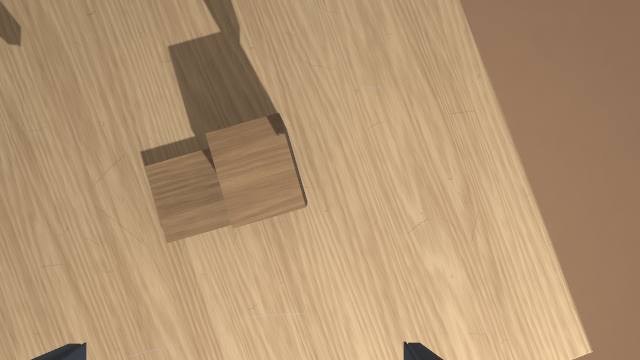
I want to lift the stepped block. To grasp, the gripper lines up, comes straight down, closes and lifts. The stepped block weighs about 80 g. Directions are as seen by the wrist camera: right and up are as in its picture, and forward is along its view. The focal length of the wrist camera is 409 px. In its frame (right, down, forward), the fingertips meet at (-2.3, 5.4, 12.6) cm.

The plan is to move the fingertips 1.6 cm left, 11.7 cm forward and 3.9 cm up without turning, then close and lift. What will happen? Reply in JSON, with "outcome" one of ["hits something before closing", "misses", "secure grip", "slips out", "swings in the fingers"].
{"outcome": "secure grip"}

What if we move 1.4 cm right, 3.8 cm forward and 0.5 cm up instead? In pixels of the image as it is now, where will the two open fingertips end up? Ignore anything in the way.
(175, 302) and (418, 302)
